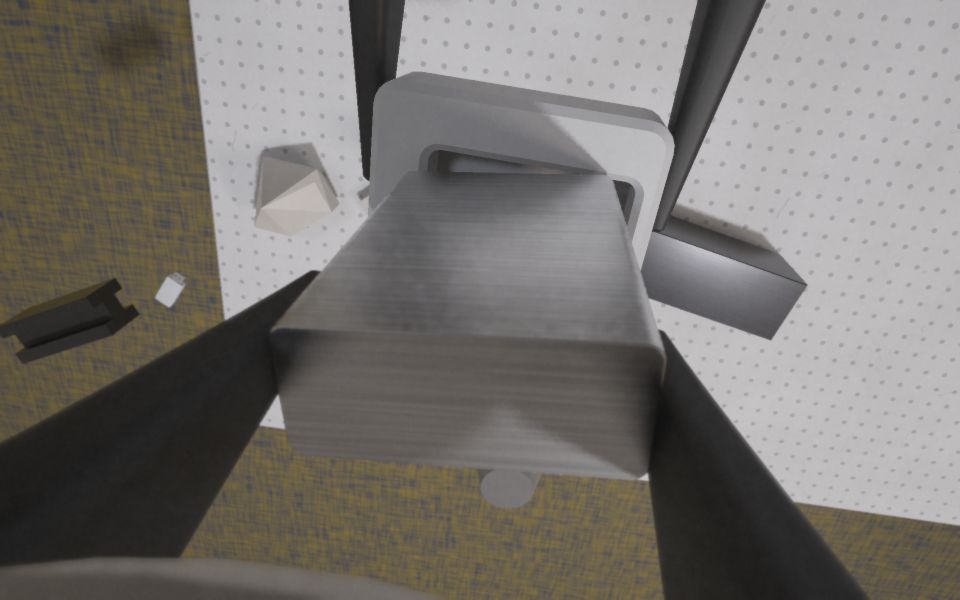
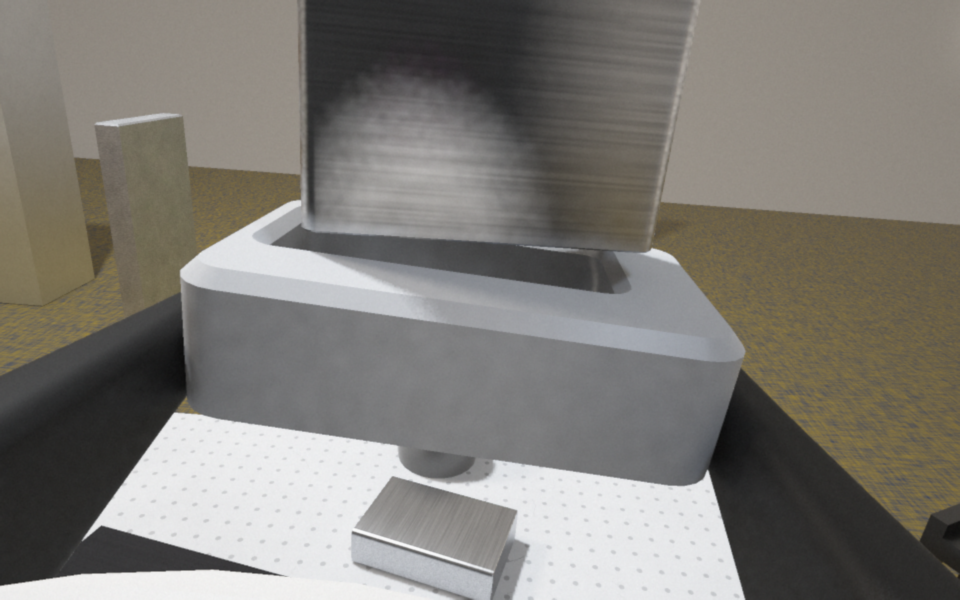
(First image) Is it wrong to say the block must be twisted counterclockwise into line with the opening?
Yes
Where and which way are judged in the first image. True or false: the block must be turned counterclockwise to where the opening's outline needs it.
False
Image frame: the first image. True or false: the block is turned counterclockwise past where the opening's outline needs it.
True
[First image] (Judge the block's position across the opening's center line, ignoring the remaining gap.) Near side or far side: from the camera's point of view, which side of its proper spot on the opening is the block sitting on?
Far side
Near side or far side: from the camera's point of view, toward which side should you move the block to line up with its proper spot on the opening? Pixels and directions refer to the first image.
Near side
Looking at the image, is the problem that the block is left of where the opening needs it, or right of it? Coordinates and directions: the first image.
It's left of it.
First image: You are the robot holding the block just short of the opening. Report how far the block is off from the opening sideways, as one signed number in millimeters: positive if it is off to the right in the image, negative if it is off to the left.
-4 mm
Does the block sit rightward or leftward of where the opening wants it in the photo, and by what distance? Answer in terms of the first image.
Leftward, 4 mm
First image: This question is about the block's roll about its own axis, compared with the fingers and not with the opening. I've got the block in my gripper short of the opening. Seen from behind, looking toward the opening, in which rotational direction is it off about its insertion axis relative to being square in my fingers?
Counter-clockwise
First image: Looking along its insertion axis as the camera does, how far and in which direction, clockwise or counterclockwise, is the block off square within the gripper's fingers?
It's 8° counterclockwise off square in the fingers.
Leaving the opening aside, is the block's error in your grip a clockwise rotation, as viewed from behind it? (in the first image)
No
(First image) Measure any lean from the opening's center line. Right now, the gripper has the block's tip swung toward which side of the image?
Left
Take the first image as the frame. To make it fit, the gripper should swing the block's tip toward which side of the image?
Right
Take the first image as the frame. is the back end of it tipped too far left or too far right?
right
